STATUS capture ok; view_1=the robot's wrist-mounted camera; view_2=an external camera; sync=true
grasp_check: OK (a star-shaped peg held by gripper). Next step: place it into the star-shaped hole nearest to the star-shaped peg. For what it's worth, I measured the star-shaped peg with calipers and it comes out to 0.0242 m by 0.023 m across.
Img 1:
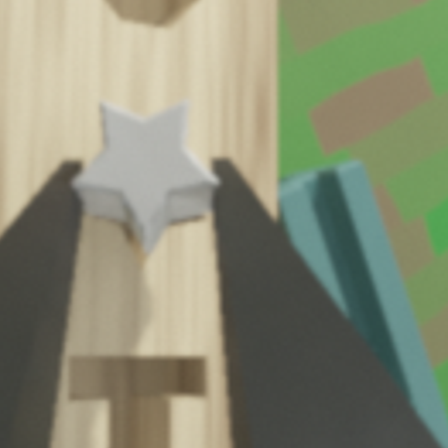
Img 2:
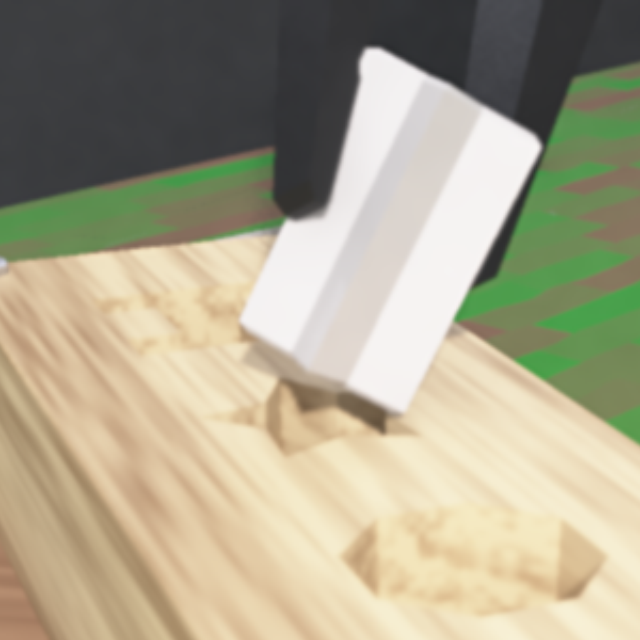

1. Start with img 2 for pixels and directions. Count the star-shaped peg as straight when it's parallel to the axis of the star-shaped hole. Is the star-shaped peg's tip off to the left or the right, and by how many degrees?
The left, 28°
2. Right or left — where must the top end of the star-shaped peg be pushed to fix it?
It must be pushed to the left.
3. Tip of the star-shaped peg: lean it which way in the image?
Right
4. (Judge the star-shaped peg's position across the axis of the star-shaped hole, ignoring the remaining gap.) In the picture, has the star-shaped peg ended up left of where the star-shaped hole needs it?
No
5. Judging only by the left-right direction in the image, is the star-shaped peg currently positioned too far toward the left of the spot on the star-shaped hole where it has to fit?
No
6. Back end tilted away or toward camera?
away
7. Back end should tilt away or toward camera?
toward
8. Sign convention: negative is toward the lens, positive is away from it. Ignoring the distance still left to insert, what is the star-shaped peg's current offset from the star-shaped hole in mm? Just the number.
2
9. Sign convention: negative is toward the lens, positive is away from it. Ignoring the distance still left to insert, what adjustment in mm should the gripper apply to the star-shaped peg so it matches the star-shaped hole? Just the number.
-2
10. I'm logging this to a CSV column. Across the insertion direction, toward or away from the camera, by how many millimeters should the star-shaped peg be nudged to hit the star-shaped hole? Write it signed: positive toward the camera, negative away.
2
